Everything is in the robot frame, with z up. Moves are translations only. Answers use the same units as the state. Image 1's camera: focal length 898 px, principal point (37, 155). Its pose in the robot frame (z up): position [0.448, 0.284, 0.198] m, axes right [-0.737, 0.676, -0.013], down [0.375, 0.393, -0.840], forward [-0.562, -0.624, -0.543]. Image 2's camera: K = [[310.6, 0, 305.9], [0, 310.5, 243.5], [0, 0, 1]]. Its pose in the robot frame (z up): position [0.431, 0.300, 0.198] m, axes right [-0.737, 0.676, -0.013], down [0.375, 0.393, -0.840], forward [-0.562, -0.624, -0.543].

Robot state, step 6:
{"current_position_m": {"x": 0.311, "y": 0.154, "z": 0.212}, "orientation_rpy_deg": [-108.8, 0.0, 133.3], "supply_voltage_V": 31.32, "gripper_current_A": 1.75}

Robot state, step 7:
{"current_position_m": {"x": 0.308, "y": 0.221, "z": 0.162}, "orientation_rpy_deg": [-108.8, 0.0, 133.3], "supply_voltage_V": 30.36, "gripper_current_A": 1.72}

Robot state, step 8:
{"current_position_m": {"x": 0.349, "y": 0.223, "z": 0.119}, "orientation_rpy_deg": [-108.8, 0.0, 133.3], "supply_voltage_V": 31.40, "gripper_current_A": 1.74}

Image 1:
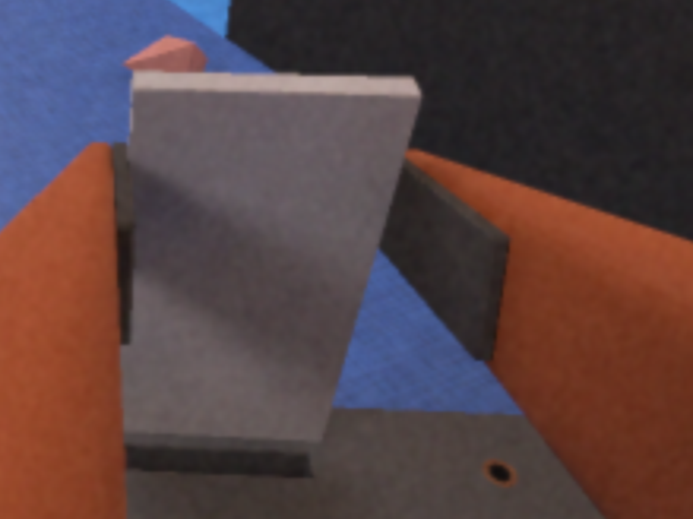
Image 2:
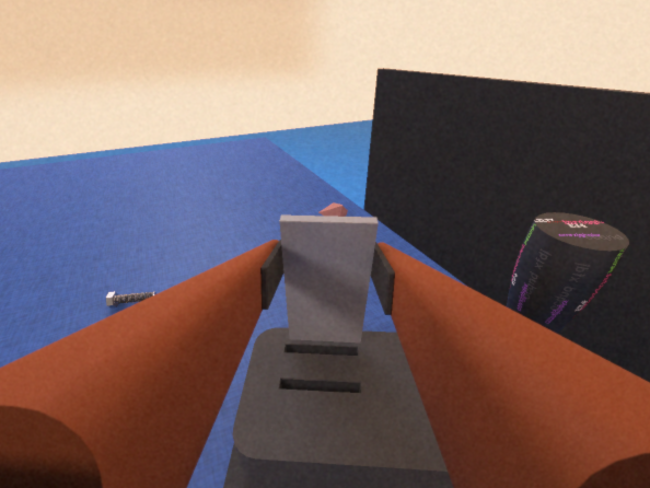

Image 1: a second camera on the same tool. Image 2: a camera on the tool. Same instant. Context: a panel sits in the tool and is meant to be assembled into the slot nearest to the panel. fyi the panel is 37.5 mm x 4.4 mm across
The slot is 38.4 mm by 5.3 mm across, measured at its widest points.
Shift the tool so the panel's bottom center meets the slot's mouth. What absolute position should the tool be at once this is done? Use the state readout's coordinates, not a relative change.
{"x": 0.353, "y": 0.224, "z": 0.114}

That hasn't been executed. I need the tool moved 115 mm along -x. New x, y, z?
{"x": 0.234, "y": 0.223, "z": 0.119}
